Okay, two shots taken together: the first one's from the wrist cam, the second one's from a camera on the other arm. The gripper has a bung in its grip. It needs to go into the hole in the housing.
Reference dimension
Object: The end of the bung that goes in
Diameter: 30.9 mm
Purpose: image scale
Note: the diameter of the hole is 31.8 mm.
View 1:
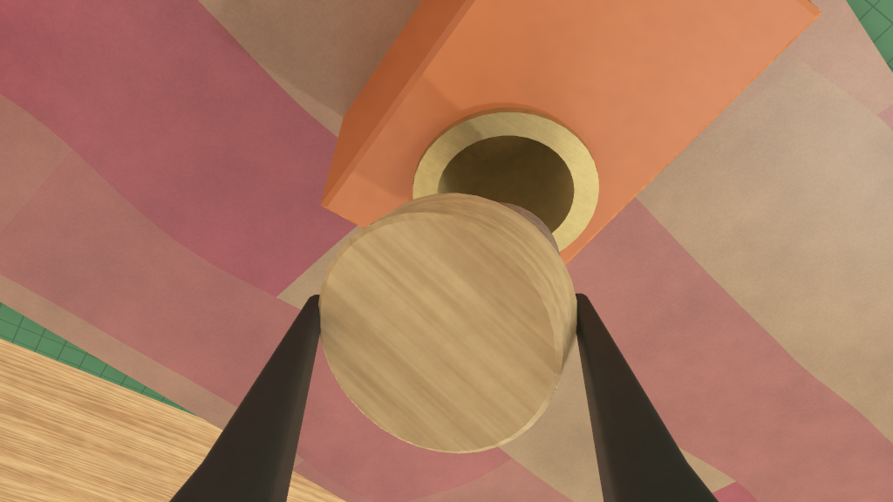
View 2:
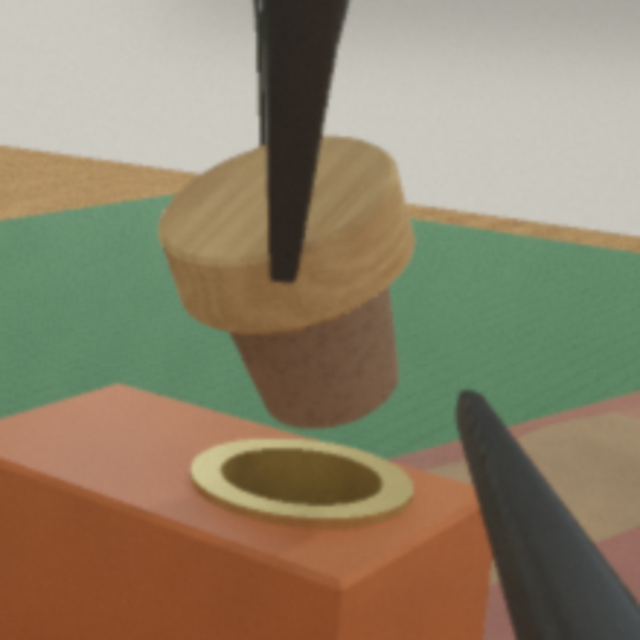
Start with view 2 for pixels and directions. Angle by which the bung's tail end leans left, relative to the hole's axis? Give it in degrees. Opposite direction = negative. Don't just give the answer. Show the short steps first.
Leading end at (330, 385)
20 mm back along its center line: (305, 299)
If it were straight, that would be at (338, 283)
The difference has a component of 32.2 px left
At about 5.45 px/mm, that's 32.2 / 5.45 = 5.9 mm
Its tail end leans asin(5.9 / 20) = 17° that way, so its leading end points right
Answer: +17
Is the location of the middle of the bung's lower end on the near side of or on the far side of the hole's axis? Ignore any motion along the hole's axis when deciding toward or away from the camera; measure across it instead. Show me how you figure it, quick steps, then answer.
View 2: leading end at (330, 385), hole at (300, 475)
View 1: leading end at (500, 261), hole at (505, 195)
Let g be the gap along the axis, d the offset away from view 2's camera, and s the offset to the right in view 2
s ≈ 4.2 mm
In view 2 it looks 17.5 mm out along the axis: 0.94 g + 0.34 d = 17.5
In view 1 it looks -2.1 mm across the axis (right is positive): 0.98 d - 0.18 s = -2.1
Solving: g = 19.1 mm, d = -1.4 mm
Answer: Near side
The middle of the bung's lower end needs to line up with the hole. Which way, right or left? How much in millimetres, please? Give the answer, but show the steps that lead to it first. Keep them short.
Leading end at (330, 385), hole at (300, 475)
Gap along the axis ≈ 19.2 mm
Pushed straight in, it lands at (322, 479)
Its miss has a component of 21.9 px right
Scale that way ≈ 5.18 px/mm
Offset = 21.9 / 5.18 = 4.2 mm
Answer: 4.2 mm left
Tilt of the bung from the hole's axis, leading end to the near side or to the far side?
Far side
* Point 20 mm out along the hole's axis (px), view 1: (509, 248)
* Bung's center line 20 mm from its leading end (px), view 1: (473, 293)
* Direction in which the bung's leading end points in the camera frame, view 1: [0.33, -0.30, 0.90]
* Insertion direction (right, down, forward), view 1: [0.02, -0.61, 0.79]
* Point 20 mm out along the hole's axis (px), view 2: (308, 377)
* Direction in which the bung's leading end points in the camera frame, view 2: [0.32, 0.81, 0.49]
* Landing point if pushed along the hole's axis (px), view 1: (497, 210)
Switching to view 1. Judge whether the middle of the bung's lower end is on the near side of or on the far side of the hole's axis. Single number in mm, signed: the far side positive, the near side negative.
+3.9
